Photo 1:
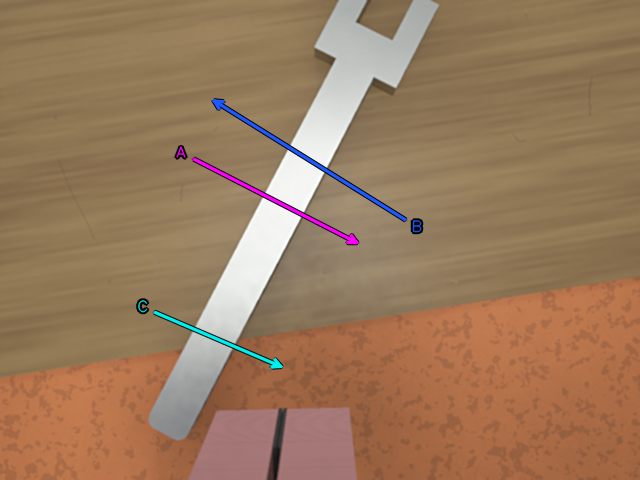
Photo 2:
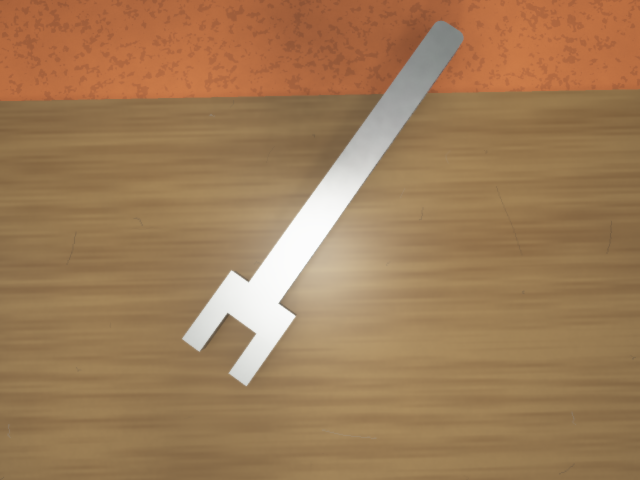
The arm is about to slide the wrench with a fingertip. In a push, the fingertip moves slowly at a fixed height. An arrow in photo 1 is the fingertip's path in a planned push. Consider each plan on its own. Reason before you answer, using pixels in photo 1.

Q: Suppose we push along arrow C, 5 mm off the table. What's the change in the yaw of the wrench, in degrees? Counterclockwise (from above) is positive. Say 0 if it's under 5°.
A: Center of mass: [295, 185]
Path: [155, 312] to [280, 366]
Looking along the push, its line passes 77 mm right of the center of mass.
Pushing on the right turns it counterclockwise.
Answer: 23

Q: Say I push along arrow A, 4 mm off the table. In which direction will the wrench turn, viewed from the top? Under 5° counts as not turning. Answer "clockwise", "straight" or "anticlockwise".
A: Center of mass: [295, 185]
Path: [194, 159] to [356, 242]
Looking along the push, its line passes 10 mm right of the center of mass.
Pushing on the right turns it counterclockwise.
Answer: anticlockwise
